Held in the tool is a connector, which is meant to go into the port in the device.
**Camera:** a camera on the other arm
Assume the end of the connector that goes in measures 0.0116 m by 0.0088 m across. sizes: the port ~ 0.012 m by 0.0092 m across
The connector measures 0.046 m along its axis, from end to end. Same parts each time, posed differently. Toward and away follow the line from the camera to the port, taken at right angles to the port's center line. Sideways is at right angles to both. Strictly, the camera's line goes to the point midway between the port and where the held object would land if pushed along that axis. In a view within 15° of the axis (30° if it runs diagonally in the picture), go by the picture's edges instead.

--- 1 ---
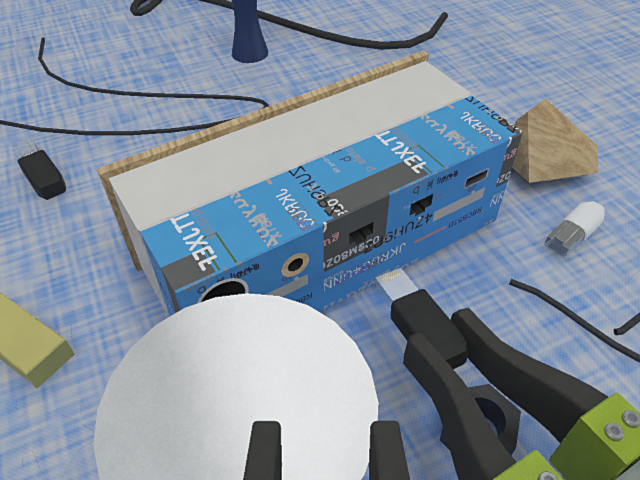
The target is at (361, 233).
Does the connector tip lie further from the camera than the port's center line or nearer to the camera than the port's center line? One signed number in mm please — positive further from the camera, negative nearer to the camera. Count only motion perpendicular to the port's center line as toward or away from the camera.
10
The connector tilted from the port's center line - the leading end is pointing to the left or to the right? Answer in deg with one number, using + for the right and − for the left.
3
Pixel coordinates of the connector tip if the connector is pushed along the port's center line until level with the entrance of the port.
(362, 249)
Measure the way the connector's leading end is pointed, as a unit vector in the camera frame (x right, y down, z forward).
[-0.43, -0.61, 0.67]
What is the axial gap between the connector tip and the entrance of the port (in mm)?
18

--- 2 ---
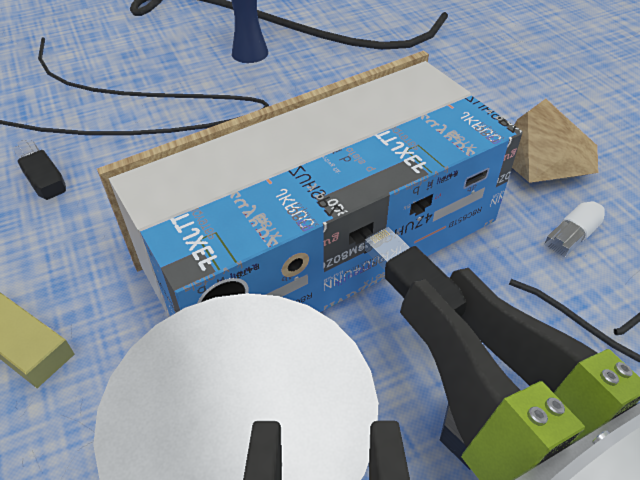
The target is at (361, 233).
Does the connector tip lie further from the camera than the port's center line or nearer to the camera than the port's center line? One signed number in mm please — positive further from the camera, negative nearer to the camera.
2
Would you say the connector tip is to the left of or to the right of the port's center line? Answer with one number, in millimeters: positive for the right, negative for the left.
3
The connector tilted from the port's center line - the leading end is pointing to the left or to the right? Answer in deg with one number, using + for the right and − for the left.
-1
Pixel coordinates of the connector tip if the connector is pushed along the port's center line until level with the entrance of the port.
(368, 230)
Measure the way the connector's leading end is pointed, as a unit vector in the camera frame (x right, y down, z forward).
[-0.55, -0.61, 0.57]
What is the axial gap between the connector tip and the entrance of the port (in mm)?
5

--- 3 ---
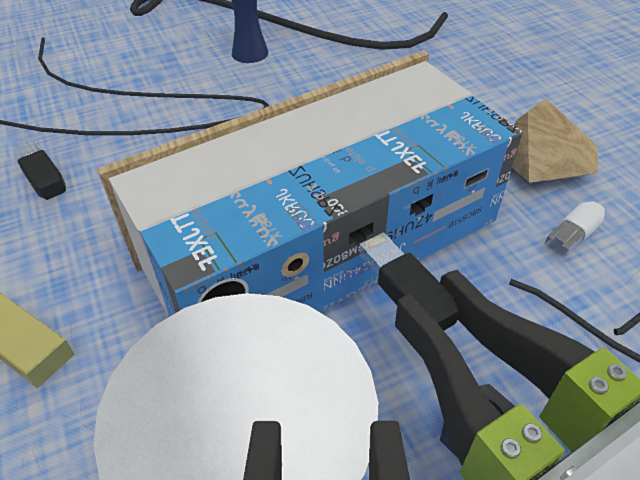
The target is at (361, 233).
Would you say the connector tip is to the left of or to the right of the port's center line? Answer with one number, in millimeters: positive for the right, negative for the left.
0
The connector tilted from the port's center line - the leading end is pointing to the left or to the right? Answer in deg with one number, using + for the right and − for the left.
0
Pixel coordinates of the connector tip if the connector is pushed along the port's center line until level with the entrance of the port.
(361, 233)
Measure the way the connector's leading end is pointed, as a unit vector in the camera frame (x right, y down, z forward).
[-0.53, -0.62, 0.57]
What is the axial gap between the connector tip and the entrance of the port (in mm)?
7

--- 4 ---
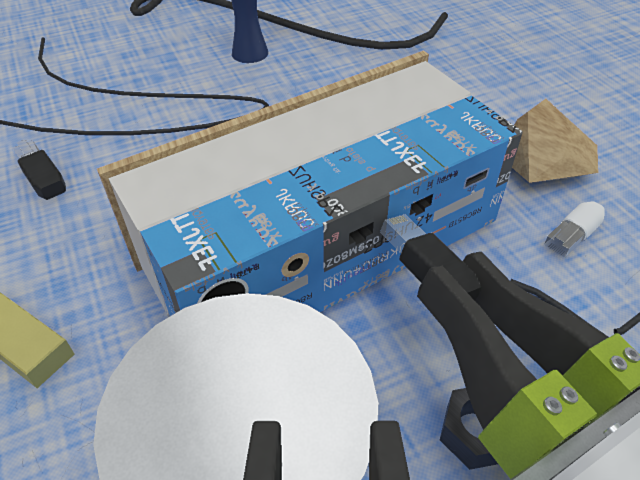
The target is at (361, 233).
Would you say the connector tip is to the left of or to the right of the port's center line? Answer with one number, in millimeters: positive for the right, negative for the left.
12
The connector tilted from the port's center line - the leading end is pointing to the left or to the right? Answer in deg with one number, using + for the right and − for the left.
0
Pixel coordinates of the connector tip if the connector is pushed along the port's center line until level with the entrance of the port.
(389, 219)
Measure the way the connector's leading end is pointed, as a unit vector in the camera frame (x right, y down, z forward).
[-0.54, -0.63, 0.56]
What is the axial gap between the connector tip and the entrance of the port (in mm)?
2
